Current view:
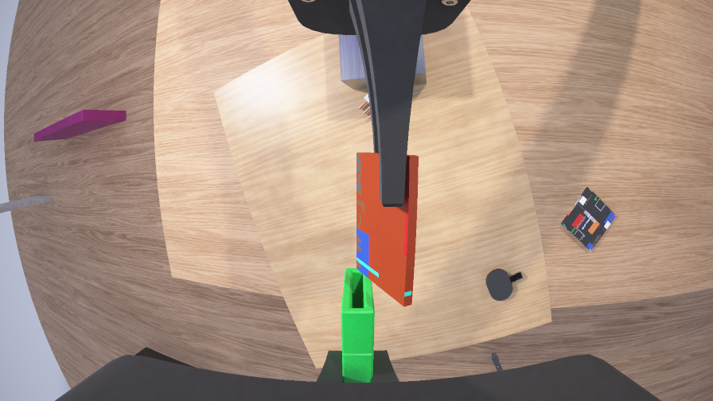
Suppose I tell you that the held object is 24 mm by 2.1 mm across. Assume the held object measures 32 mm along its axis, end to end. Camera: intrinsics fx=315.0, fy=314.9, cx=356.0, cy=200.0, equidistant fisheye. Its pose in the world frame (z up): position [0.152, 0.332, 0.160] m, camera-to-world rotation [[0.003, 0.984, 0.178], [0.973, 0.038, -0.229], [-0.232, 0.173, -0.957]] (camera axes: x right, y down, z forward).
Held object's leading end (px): [380, 285]
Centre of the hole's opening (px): [357, 286]
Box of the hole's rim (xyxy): [351, 270, 364, 307]
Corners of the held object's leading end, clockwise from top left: [356, 269], [363, 268], [411, 305], [403, 307]
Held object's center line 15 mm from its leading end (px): [382, 227]
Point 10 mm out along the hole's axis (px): [357, 255]
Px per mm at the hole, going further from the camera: 1.4
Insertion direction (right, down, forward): [0.00, 0.98, 0.17]
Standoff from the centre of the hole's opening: 8 mm
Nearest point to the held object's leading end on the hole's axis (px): [357, 262]
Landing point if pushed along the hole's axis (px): [380, 313]

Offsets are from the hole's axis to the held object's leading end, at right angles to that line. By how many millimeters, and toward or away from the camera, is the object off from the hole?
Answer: 16 mm toward the camera.

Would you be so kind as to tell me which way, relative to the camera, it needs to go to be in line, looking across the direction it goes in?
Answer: Away from the camera

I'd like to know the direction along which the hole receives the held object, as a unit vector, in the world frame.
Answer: [1.00, 0.00, 0.00]

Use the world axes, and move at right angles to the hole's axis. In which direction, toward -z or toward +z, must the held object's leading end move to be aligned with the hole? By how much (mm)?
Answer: 14 mm -z

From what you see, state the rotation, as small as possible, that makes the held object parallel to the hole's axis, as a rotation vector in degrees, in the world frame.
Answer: [0, 0, 0]

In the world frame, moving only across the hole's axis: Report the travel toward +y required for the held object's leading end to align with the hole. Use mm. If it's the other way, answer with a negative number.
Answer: -9

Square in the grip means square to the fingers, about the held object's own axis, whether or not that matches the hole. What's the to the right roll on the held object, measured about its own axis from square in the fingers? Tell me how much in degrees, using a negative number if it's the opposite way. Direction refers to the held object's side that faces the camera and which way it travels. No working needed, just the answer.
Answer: 25

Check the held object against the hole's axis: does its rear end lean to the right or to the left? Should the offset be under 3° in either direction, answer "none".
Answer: none

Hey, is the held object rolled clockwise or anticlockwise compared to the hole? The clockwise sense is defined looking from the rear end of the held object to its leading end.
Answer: Anticlockwise

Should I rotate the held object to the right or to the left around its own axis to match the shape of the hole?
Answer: Left
